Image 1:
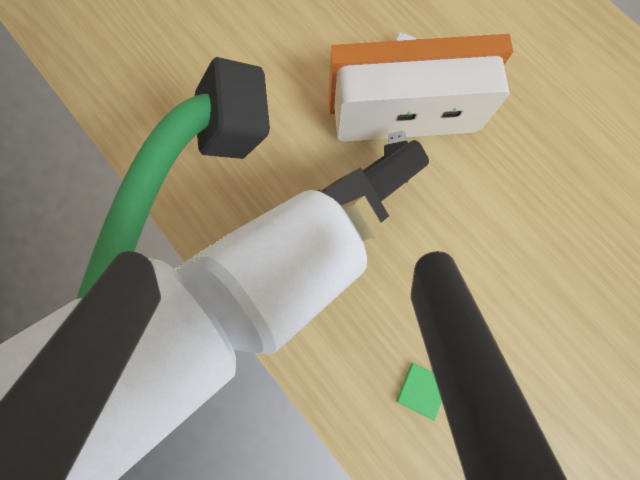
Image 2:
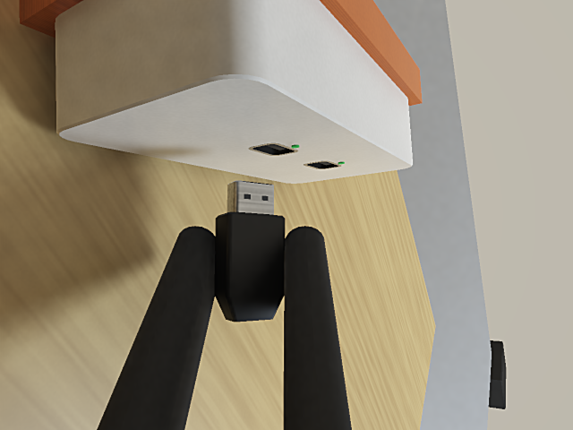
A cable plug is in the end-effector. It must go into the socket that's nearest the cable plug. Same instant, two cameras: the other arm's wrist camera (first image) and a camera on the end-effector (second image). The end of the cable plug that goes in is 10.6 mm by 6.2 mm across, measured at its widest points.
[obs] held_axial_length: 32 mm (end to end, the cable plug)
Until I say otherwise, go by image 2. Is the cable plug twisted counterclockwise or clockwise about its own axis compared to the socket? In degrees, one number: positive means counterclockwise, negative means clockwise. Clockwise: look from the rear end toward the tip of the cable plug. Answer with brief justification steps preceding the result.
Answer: Across its tip, its midline runs from (230, 182) to (270, 186)
Matched to the socket, that would run from (237, 180) to (263, 188)
So it's rolled about 29° counterclockwise
=> 29

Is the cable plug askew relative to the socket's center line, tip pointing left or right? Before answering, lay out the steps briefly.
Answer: Tip at (250, 184)
30 mm back along its center line: (249, 309)
If it were straight, that would be at (256, 308)
The difference has a component of 7.0 px left
At about 4.22 px/mm, that's 7.0 / 4.22 = 1.7 mm
Its rear end leans asin(1.7 / 30) = 3° that way, so its tip points right
=> Right

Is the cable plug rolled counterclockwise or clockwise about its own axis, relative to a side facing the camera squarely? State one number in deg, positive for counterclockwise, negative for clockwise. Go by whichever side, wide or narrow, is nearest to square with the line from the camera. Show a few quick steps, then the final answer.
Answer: Across its tip, its midline runs from (230, 182) to (270, 186)
Square to the camera, that would run from (229, 184) to (272, 184)
So it's rolled about 25° clockwise
=> -25

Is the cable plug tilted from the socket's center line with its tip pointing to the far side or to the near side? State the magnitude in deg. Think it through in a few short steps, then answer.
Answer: Tip at (250, 184)
30 mm back along its center line: (249, 309)
If it were straight, that would be at (256, 308)
The difference has a component of 1.2 px to the near side
At about 0.7 px/mm, that's 1.2 / 0.7 = 1.7 mm
Its rear end leans asin(1.7 / 30) = 3° that way, so its tip points to the far side
=> 3 degrees to the far side

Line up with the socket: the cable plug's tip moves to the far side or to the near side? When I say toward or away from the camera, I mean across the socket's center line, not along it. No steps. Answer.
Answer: Far side

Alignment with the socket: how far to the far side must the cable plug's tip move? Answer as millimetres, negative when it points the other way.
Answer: 3.7

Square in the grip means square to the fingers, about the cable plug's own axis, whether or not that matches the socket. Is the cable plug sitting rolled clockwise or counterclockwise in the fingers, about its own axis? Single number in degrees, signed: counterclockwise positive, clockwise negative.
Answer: -30
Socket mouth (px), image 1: (406, 117)
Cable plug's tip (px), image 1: (396, 133)
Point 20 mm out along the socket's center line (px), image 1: (410, 146)
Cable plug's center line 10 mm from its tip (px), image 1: (397, 148)
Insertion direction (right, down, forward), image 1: [-0.08, -0.97, 0.22]
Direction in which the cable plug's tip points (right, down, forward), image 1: [0.00, -0.98, 0.21]
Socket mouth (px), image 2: (274, 149)
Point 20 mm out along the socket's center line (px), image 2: (278, 227)
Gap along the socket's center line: 9.3 mm
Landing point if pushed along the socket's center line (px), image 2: (249, 147)
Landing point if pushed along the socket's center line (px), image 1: (395, 120)
